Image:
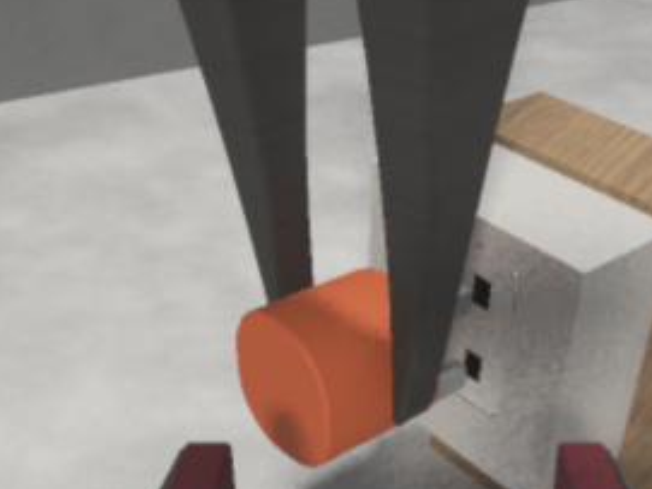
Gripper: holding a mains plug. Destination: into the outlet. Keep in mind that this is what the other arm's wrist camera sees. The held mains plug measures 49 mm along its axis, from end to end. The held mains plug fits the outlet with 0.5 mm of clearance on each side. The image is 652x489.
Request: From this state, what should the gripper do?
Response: Twist the mains plug 2° clockwise, as seen from its rear end. Move the mains plug 1 mm toward the camera. Then slide it straight in.
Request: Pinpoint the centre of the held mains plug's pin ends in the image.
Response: (437, 320)
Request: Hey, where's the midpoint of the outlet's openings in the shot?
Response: (450, 313)
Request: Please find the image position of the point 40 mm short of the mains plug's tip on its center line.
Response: (311, 377)
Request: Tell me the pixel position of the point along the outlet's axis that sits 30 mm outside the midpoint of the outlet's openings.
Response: (360, 355)
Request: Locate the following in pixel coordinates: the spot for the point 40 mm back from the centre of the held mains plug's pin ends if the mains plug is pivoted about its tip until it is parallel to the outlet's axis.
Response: (312, 379)
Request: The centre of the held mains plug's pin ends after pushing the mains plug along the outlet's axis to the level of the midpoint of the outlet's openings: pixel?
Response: (449, 315)
